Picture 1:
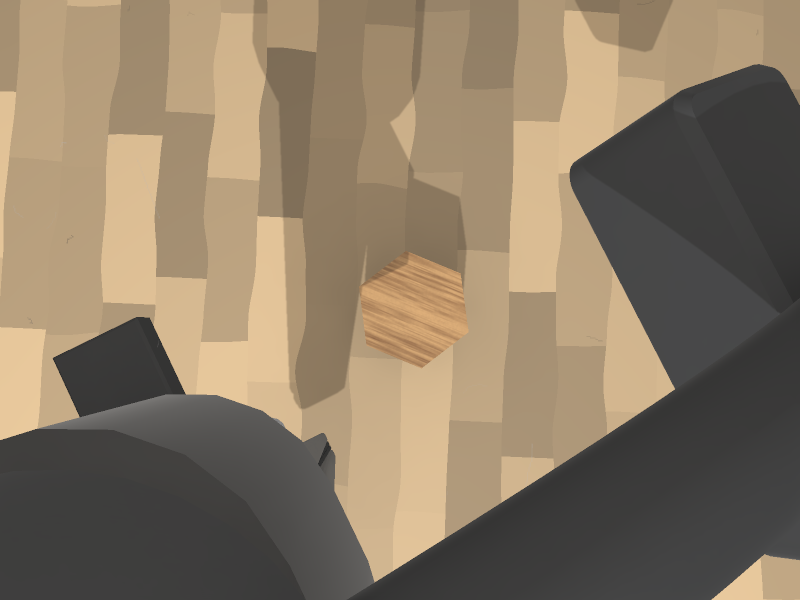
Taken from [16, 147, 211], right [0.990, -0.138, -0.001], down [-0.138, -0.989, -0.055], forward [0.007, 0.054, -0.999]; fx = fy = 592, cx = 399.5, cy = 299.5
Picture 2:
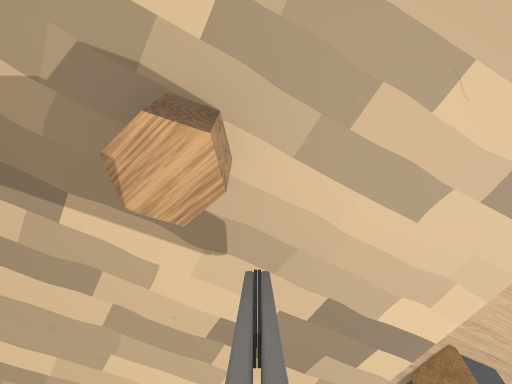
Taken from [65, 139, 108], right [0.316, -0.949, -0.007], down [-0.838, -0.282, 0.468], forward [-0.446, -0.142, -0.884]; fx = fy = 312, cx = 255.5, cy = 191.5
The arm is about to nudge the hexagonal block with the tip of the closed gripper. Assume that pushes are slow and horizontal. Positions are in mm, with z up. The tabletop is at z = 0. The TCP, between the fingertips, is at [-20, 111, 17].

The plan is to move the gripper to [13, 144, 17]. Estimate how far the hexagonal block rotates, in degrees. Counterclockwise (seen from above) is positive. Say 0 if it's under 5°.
0
